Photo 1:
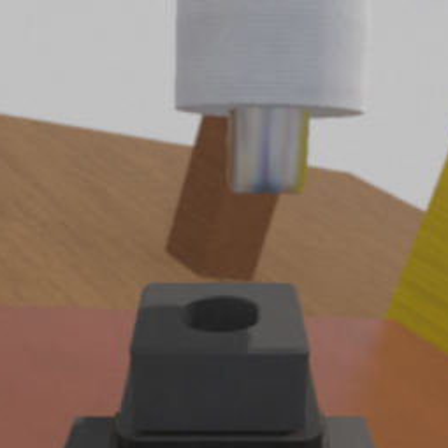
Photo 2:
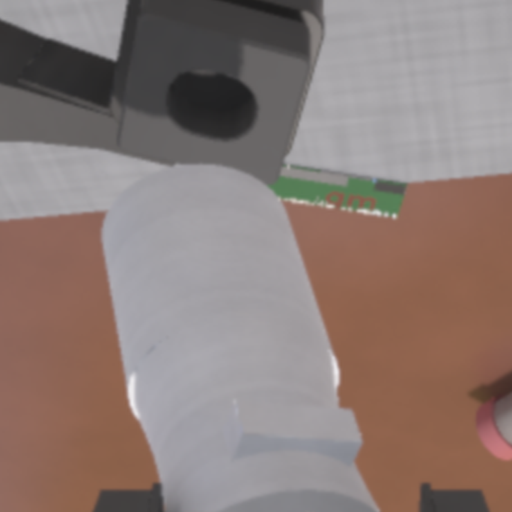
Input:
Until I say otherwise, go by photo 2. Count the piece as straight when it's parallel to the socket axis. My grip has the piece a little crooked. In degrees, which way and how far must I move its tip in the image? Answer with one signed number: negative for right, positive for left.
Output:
-12.1°
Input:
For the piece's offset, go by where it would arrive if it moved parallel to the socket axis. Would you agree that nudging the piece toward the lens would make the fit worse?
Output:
No
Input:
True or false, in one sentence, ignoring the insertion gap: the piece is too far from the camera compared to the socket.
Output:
True, it is too far from the camera.
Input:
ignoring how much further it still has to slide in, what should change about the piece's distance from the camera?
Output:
make it closer
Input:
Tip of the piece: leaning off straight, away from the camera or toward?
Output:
Toward
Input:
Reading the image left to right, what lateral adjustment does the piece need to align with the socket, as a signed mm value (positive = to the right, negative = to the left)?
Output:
+1.6 mm
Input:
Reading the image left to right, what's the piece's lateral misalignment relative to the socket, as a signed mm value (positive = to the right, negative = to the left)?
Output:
-1.6 mm
